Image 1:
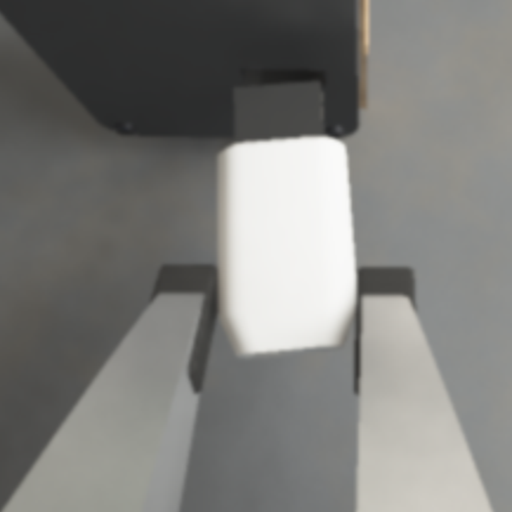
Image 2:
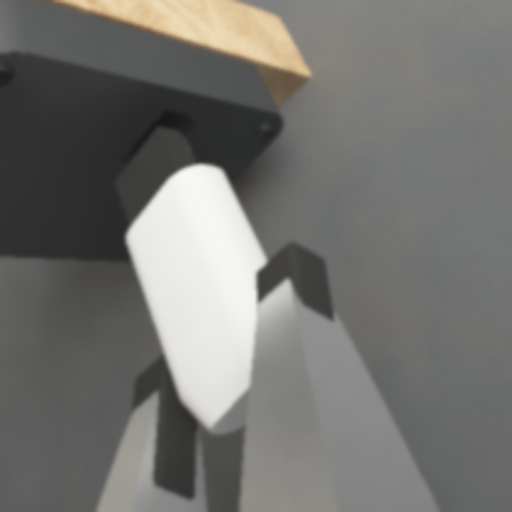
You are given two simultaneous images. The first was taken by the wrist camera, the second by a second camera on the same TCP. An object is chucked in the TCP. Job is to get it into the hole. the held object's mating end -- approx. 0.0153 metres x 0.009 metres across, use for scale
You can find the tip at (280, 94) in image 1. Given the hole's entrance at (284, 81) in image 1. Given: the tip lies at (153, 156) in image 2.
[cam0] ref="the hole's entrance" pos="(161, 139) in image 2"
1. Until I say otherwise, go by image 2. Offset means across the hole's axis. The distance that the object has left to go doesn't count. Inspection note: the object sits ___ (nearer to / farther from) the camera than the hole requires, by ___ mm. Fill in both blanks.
Nearer to, 2 mm

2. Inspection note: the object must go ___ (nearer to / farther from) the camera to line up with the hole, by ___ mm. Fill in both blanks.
Farther from, 2 mm

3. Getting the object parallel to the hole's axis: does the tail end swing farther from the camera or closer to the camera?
farther

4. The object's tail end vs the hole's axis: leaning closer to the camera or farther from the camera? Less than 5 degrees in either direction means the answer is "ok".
ok
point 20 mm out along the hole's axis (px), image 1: (277, 179)
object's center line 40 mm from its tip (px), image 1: (289, 314)
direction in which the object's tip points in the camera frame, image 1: [-0.10, -0.92, 0.38]
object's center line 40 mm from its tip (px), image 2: (239, 360)
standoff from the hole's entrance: 5 mm
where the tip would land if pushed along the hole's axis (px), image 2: (147, 137)
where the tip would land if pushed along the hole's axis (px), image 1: (281, 72)

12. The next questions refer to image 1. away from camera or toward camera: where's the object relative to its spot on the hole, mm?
toward camera, 3 mm

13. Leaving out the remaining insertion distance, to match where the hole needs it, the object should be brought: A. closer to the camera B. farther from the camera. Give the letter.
B
